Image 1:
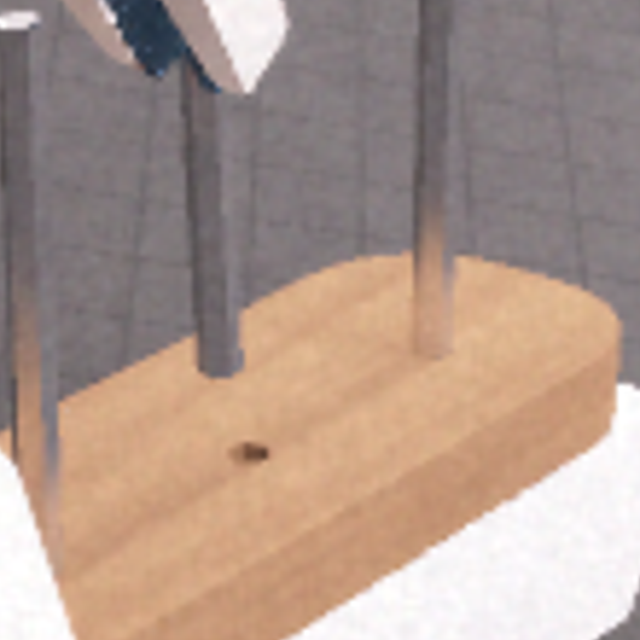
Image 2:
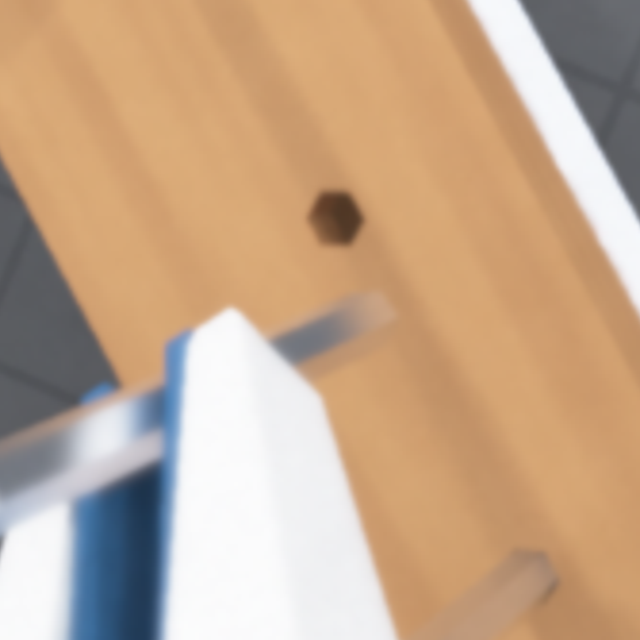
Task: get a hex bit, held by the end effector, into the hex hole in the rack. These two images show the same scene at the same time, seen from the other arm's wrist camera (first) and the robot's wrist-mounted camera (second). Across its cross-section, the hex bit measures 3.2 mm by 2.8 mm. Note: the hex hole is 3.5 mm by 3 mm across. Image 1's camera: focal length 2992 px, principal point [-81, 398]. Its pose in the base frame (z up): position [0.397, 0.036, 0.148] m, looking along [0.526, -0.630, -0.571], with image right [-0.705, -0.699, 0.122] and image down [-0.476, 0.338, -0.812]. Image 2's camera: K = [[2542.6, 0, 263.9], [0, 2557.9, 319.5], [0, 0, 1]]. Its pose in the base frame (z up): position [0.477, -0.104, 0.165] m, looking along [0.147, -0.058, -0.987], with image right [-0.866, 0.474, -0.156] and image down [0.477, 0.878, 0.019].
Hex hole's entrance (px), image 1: [248, 452]
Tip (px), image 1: [220, 372]
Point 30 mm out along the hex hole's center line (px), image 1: [247, 54]
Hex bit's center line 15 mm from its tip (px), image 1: [209, 166]
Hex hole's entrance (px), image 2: [335, 218]
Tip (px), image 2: [370, 318]
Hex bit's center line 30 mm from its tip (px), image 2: [105, 439]
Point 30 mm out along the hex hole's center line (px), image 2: [109, 284]
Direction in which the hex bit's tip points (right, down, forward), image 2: [0.40, -0.16, 0.90]
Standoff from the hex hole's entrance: 9 mm
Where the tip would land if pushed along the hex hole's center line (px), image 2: [425, 296]
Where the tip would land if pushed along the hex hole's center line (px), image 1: [221, 493]
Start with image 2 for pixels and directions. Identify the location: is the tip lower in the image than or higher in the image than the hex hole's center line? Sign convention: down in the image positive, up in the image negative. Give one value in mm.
6
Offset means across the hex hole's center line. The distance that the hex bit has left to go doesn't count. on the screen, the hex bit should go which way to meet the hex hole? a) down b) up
b
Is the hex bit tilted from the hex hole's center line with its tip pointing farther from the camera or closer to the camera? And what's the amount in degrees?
Closer, 3 degrees
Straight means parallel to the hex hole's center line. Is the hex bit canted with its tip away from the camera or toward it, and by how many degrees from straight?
Tip toward the camera, 3°
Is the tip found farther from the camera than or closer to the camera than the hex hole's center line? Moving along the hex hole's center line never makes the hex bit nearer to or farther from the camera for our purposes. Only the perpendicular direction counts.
Closer
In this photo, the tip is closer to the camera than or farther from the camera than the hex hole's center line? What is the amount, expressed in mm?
Closer, 3 mm
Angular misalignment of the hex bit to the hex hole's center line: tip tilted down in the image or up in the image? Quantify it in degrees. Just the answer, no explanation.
Up, 1 degree
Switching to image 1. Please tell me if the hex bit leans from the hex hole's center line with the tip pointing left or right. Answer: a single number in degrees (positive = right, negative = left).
2
